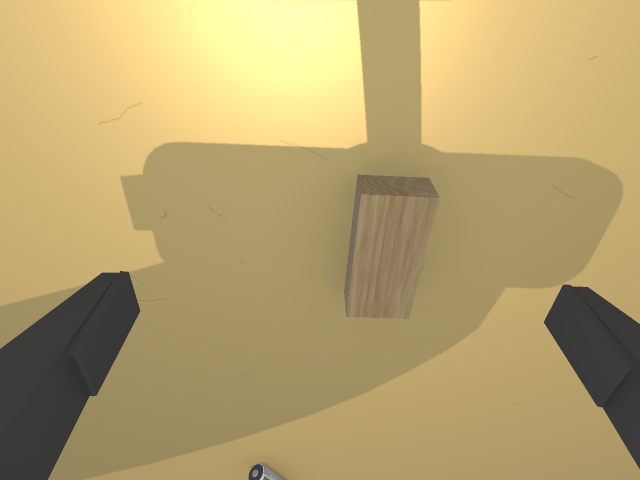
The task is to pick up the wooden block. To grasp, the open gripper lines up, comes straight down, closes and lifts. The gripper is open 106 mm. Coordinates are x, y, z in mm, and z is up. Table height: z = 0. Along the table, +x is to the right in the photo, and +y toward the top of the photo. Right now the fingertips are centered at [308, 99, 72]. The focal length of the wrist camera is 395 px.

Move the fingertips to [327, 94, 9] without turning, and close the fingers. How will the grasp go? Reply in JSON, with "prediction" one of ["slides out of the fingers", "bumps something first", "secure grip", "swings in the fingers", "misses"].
{"prediction": "secure grip"}

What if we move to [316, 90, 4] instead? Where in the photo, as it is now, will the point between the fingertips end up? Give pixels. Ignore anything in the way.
[356, 199]

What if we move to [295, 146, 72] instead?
[291, 109]

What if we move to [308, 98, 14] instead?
[337, 194]

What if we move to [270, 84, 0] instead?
[246, 207]

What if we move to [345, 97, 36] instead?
[452, 226]

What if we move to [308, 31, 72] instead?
[339, 441]
